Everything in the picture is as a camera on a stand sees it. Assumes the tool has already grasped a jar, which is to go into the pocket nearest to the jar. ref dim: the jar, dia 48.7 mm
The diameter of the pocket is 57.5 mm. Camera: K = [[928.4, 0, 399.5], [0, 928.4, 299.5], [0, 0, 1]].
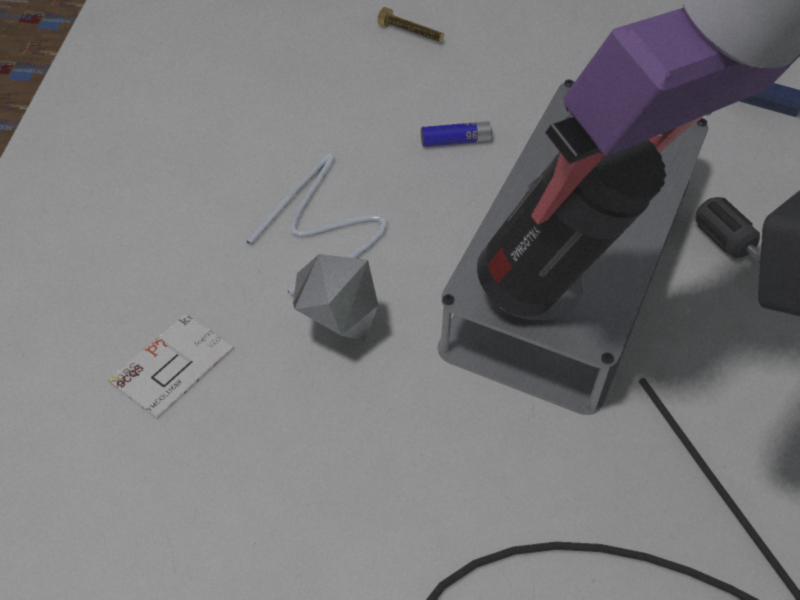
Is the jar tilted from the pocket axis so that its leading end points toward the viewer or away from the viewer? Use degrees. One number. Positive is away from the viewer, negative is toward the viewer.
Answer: 2
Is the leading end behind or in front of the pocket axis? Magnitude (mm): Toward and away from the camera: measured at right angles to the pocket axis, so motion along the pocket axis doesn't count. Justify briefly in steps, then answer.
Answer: Leading end at (515, 279), pocket at (533, 280)
Gap along the axis ≈ 14.0 mm
Pushed straight in, it lands at (512, 295)
Its miss has a component of 18.6 px toward the viewer
Scale that way ≈ 1.35 px/mm
Offset = 18.6 / 1.35 = 13.8 mm
Final answer: in front, 13.8 mm
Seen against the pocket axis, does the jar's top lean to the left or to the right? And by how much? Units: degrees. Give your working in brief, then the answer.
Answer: Leading end at (515, 279)
50 mm back along its center line: (559, 229)
If it were straight, that would be at (526, 216)
The difference has a component of 34.4 px to the right
At about 1.98 px/mm, that's 34.4 / 1.98 = 17.4 mm
Its top leans asin(17.4 / 50) = 20° that way, so its leading end points to the left
Final answer: right, 20°
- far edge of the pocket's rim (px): (539, 243)
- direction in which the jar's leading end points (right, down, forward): [-0.34, 0.49, 0.80]
